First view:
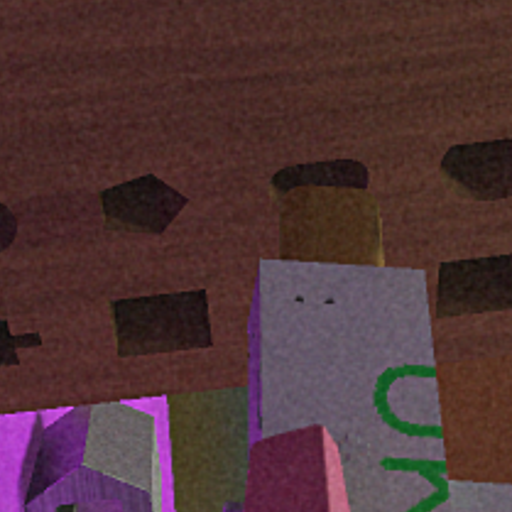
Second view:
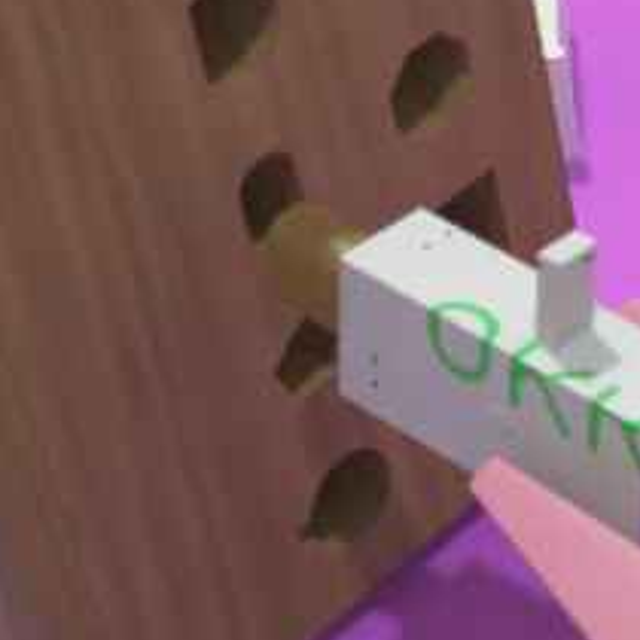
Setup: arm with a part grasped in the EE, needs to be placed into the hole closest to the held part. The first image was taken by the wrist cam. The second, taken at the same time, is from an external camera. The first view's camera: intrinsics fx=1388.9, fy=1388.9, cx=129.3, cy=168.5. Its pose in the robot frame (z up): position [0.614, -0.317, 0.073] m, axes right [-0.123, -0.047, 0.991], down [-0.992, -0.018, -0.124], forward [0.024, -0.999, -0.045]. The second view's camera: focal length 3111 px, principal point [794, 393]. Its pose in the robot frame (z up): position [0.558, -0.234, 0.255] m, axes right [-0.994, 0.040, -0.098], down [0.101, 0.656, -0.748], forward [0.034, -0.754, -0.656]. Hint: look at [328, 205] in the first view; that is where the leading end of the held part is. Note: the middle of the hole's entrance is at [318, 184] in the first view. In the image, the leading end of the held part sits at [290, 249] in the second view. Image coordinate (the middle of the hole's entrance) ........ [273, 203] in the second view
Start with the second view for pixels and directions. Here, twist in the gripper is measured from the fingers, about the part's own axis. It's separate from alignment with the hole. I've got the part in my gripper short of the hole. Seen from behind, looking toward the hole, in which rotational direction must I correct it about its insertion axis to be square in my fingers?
Counter-clockwise
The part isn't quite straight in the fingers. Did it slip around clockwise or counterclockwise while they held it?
It slipped around clockwise, 29 degrees.
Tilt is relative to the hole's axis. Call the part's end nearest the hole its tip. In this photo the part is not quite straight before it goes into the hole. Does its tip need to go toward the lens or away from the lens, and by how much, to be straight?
Away from the lens, 6°
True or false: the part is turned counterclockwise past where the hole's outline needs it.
False
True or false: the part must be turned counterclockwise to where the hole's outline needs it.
True
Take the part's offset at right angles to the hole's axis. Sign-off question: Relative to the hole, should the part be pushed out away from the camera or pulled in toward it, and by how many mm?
Out away from the camera, 3 mm
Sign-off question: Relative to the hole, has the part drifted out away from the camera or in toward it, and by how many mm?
In toward the camera, 3 mm
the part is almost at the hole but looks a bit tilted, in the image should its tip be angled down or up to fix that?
its tip should be angled down.
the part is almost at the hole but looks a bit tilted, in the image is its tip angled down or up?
its tip is angled up.
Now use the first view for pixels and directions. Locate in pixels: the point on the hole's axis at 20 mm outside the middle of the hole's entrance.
[350, 341]
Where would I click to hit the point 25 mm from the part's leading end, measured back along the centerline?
[340, 426]
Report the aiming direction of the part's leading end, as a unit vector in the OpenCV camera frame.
[0.05, -0.75, 0.66]
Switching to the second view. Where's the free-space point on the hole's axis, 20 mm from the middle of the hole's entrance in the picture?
[428, 277]
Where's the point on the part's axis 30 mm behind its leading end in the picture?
[541, 393]
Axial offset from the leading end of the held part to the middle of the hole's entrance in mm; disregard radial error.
6 mm
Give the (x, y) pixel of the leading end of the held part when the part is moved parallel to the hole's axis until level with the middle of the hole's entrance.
[241, 226]
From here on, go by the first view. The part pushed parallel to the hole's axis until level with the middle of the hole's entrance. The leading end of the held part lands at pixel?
[318, 158]
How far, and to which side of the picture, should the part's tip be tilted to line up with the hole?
7° to the left
